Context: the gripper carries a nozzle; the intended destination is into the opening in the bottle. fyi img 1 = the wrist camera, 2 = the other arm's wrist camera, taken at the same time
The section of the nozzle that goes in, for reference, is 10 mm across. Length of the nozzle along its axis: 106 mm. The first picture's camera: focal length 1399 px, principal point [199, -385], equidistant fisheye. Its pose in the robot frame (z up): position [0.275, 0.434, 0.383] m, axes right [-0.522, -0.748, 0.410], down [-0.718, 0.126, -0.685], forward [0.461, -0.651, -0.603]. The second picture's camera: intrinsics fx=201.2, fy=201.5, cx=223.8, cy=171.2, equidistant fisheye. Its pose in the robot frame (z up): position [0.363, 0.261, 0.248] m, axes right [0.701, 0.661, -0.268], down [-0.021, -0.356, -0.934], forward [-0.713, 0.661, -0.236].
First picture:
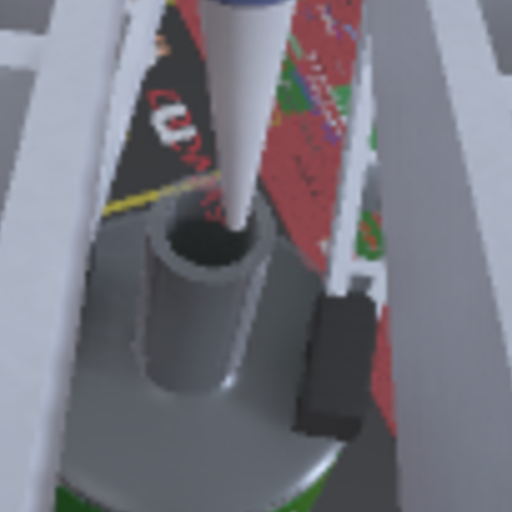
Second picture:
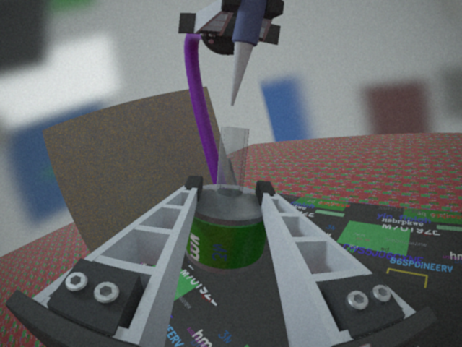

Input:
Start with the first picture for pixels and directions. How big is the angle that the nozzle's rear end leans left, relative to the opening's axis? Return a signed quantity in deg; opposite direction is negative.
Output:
6

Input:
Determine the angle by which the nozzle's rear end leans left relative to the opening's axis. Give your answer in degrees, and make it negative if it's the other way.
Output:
6

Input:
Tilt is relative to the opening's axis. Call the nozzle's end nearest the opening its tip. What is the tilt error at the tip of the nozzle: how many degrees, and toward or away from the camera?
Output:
13° toward the camera

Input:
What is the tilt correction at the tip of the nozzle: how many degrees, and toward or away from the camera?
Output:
13° away from the camera

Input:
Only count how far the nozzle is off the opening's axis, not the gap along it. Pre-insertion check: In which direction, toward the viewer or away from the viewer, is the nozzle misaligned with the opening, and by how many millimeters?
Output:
Toward the viewer, 5.7 mm

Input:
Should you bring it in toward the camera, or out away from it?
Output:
Out away from it

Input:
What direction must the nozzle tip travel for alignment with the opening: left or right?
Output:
left

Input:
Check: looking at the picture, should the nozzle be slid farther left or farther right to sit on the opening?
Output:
Farther left
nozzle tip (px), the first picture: [236, 224]
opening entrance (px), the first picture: [211, 226]
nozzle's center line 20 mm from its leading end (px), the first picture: [242, 89]
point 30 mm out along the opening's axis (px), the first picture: [238, 86]
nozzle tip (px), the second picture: [231, 105]
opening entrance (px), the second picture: [235, 127]
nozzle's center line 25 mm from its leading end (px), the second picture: [240, 61]
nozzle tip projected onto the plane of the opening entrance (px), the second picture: [230, 126]
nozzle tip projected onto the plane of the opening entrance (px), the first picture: [225, 272]
